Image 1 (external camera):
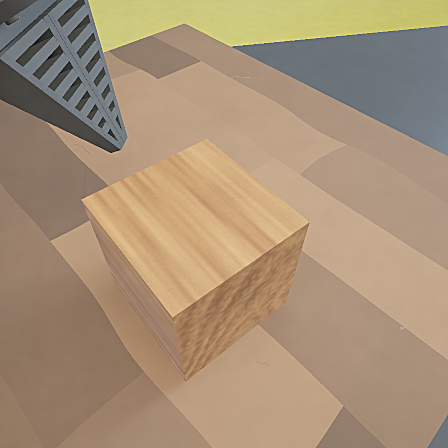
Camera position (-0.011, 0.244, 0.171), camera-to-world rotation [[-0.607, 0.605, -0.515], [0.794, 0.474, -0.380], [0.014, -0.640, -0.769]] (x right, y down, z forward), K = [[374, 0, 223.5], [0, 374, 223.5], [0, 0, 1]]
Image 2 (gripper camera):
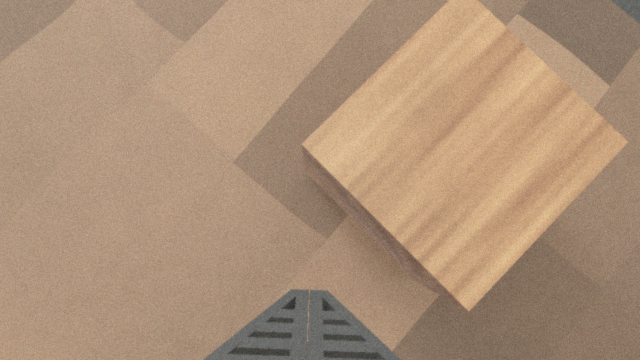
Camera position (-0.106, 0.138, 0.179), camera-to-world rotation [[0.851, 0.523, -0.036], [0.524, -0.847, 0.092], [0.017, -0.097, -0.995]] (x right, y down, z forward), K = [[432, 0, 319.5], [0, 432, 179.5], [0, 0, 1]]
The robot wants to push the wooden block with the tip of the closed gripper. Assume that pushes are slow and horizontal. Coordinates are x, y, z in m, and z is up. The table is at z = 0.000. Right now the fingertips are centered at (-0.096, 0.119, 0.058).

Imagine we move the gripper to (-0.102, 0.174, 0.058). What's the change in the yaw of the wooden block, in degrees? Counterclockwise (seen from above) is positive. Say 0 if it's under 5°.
-25

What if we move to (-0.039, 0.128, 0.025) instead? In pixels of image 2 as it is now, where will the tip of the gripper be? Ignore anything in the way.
(464, 347)
